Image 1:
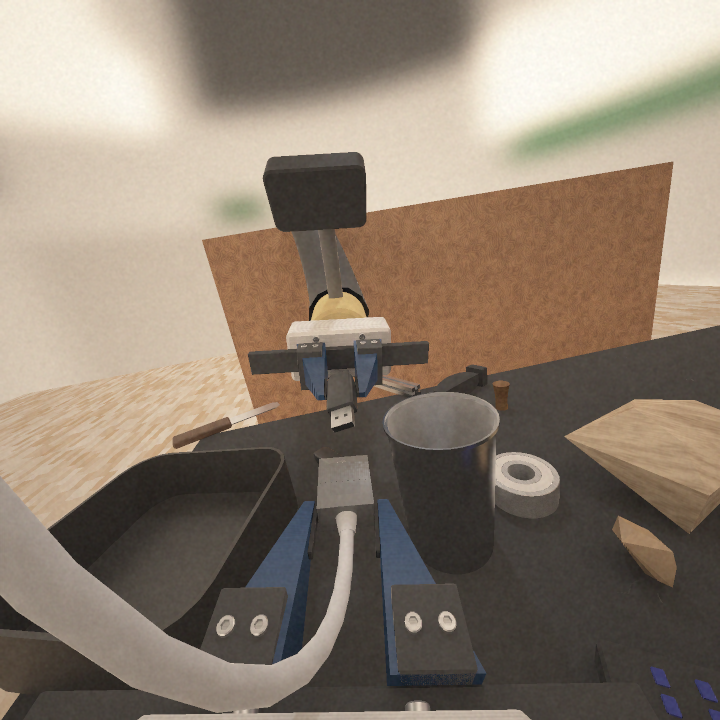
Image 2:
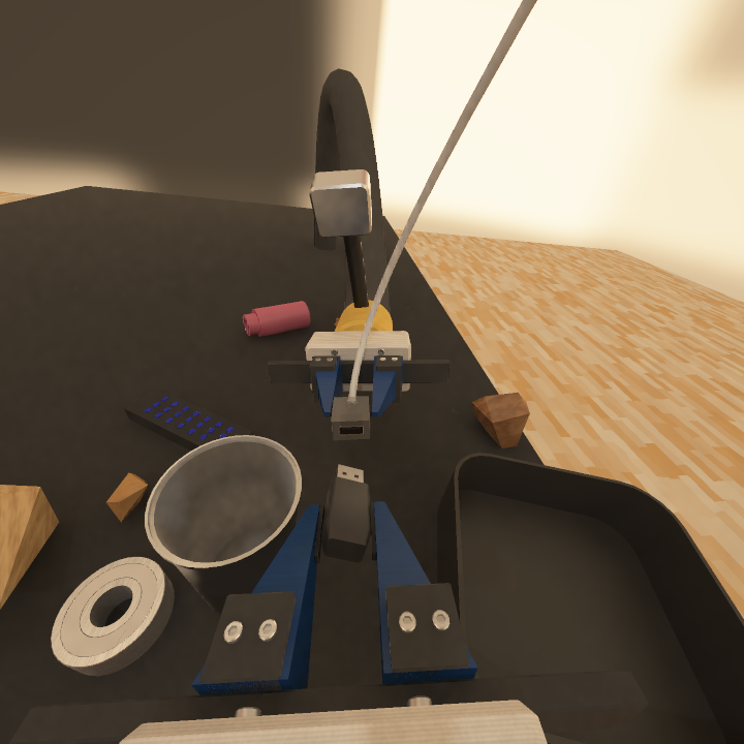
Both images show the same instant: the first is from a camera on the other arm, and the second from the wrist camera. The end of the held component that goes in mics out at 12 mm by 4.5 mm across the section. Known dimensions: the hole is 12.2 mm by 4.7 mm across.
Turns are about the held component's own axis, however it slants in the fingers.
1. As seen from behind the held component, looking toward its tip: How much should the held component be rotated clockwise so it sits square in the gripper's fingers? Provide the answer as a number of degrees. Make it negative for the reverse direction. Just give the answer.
-19
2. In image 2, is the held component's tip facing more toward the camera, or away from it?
away
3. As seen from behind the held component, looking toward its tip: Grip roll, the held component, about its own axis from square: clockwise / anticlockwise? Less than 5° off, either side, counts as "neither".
clockwise
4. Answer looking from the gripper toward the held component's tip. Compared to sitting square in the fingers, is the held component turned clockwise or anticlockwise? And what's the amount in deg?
19° clockwise
